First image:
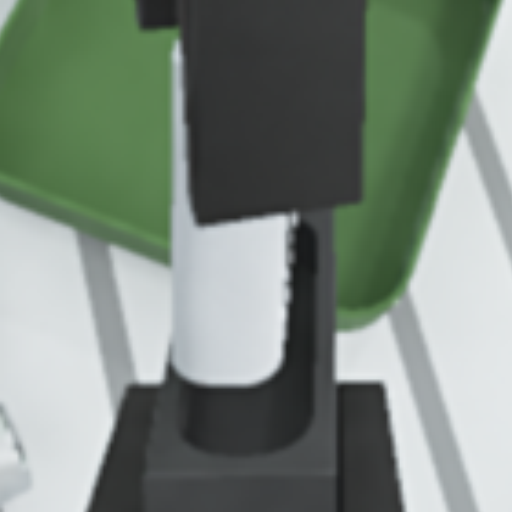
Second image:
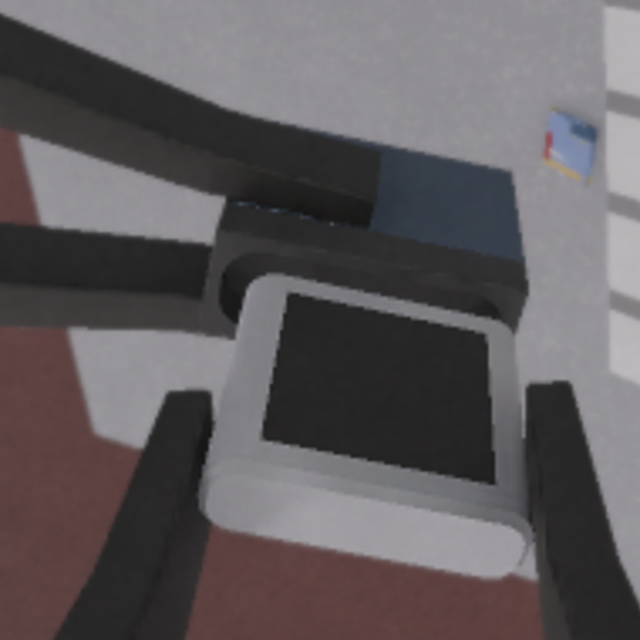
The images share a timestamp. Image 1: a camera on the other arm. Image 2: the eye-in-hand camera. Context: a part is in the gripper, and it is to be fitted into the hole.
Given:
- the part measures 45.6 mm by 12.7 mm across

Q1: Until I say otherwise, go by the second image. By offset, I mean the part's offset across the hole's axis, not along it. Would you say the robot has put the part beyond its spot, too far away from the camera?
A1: No
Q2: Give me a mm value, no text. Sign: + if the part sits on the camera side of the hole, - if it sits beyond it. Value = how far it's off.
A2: 1
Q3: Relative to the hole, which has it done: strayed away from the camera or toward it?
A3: toward
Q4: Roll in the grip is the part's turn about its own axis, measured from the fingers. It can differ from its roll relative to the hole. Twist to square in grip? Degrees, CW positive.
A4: -16°
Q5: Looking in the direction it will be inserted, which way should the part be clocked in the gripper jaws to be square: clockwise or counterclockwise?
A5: Counterclockwise
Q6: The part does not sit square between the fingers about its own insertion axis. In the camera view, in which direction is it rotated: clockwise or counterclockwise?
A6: Clockwise
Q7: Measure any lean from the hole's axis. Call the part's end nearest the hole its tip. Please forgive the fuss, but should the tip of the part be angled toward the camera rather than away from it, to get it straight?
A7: No
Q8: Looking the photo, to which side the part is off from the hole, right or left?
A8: Right
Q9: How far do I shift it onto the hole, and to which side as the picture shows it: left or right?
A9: 3 mm to the left
